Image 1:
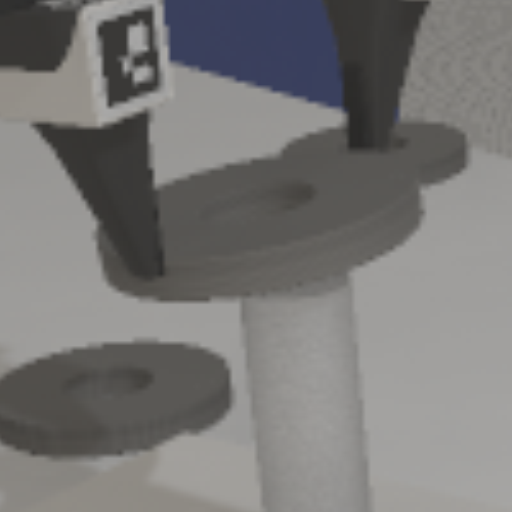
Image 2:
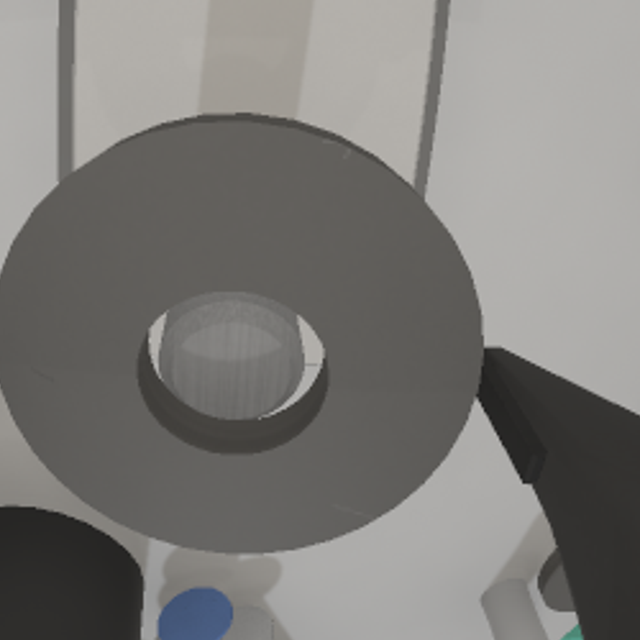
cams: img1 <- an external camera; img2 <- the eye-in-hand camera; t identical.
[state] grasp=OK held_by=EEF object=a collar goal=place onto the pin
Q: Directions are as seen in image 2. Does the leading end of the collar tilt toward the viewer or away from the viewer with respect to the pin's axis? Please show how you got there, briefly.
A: Leading end at (236, 348)
10 mm back along its center line: (230, 393)
If it were straight, that would be at (236, 398)
The difference has a component of 5.1 px toward the viewer
At about 7.69 px/mm, that's 5.1 / 7.69 = 0.7 mm
Its back end leans asin(0.7 / 10) = 4° that way, so its leading end points away from the viewer
=> away
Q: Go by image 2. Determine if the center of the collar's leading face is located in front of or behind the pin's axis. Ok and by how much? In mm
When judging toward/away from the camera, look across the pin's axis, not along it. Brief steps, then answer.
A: Image 2: leading end at (236, 348), pin at (231, 374)
Image 1: leading end at (263, 243), pin at (293, 270)
Let g be the gap along the axis, d the offset away from image 2's camera, and s the offset to the right in image 2
s ≈ 0.6 mm
In image 2 it looks -3.1 mm out along the axis: 0.56 g + 0.83 d - 0.01 s = -3.1
In image 1 it looks 5.0 mm out along the axis: 0.96 g - 0.19 d + 0.23 s = 5.0
Solving: g = 3.8 mm, d = -6.3 mm
=> 6.3 mm in front
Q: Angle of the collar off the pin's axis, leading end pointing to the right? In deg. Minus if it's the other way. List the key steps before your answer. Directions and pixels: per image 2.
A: Leading end at (236, 348)
10 mm back along its center line: (230, 393)
If it were straight, that would be at (236, 398)
The difference has a component of 6.0 px to the left
At about 9.71 px/mm, that's 6.0 / 9.71 = 0.6 mm
Its back end leans asin(0.6 / 10) = 3° that way, so its leading end points to the right
=> 3
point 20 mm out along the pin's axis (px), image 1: (281, 152)
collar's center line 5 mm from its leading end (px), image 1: (257, 214)
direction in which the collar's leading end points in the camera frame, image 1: [0.18, 0.86, 0.47]
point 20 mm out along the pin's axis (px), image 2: (230, 483)
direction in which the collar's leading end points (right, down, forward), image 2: [0.07, -0.26, 0.96]
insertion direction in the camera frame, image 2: [0.01, -0.32, 0.95]
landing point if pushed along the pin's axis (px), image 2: (236, 331)
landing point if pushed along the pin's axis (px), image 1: (265, 265)
